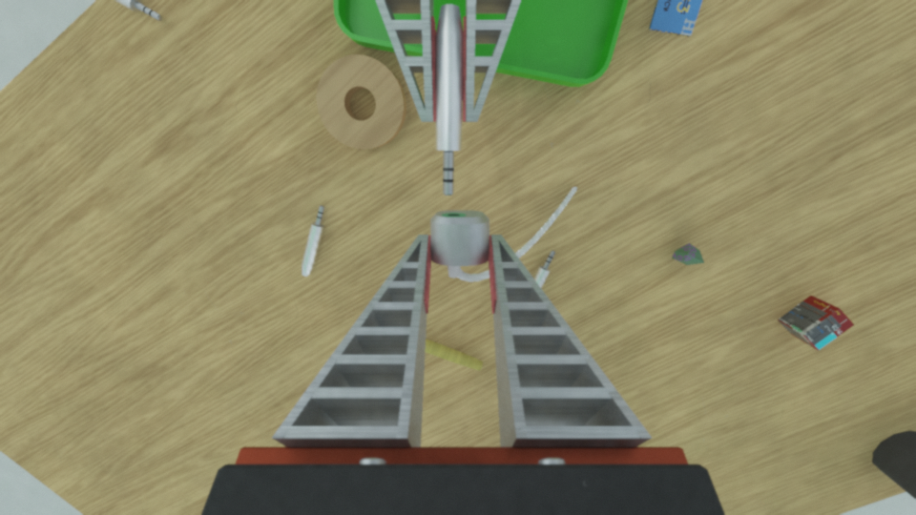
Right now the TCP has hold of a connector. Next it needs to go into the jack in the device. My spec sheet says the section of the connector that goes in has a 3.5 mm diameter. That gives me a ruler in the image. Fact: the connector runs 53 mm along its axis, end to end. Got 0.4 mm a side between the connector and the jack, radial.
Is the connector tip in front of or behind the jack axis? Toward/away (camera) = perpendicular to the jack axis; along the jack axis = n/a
In front
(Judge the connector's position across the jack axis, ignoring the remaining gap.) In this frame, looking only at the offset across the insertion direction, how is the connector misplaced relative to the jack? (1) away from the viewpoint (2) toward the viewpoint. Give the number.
2
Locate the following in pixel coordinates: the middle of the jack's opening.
[453, 215]
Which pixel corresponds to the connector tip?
[448, 195]
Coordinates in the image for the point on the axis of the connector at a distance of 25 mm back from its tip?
[449, 113]
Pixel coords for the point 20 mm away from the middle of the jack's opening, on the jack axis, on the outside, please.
[453, 154]
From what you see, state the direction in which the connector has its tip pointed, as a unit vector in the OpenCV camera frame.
[-0.02, 0.96, 0.29]
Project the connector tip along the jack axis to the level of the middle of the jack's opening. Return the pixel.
[448, 217]
